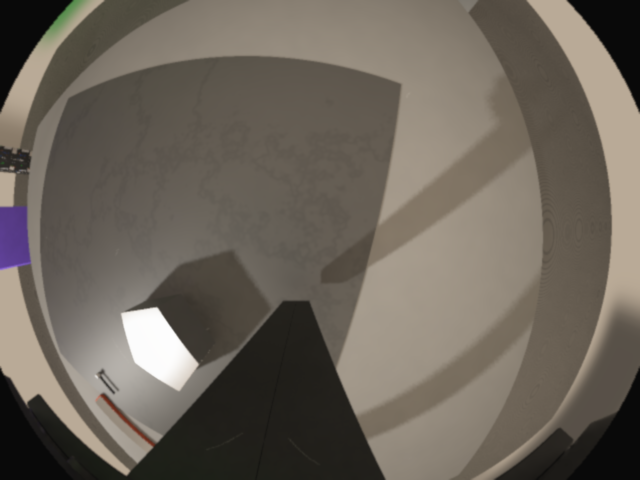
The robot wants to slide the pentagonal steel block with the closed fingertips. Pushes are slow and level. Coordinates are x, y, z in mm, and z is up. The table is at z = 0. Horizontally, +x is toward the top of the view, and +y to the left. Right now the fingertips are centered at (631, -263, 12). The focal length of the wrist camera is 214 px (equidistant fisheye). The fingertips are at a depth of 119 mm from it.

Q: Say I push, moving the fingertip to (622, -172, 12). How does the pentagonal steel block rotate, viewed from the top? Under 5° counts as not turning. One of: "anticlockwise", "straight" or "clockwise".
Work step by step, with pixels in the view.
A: The push goes from (296, 306) to (169, 308).
In the view, it goes mostly left.
The center of mass is at (165, 341).
The push's line passes above the center of mass.
Pushing left, above the center of mass, turns it counterclockwise.
Answer: anticlockwise
